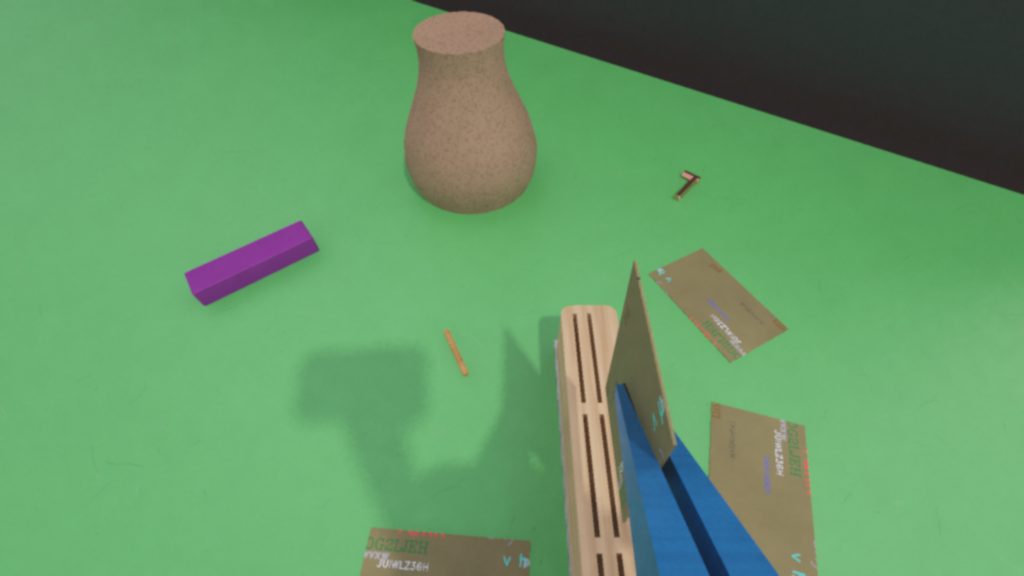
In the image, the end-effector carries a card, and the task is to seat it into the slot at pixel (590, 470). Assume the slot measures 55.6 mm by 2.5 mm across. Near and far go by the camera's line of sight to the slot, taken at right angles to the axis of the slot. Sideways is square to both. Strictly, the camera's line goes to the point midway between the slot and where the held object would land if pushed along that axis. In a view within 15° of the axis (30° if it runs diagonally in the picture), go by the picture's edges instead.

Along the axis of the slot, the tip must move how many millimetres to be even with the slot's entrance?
36.3 mm

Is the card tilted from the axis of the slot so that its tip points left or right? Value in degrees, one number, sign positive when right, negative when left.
3

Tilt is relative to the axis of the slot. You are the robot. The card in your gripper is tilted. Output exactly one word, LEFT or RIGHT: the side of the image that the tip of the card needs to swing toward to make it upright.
LEFT

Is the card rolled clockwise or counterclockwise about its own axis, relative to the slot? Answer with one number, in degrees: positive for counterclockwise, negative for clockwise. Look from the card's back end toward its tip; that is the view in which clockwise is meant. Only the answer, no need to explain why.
-1

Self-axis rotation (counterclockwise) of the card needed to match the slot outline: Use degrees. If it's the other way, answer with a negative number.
1

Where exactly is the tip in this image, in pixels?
[614, 449]

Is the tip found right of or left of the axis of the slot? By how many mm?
4.4 mm right

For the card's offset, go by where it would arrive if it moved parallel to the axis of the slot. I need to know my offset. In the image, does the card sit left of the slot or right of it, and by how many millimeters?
Right of it, 4.4 mm

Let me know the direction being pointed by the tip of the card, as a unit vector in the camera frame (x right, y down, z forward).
[0.07, 0.62, 0.79]

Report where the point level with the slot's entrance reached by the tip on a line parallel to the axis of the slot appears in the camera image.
[601, 472]

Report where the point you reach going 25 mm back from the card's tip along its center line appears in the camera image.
[621, 426]

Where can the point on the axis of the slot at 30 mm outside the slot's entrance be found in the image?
[599, 452]
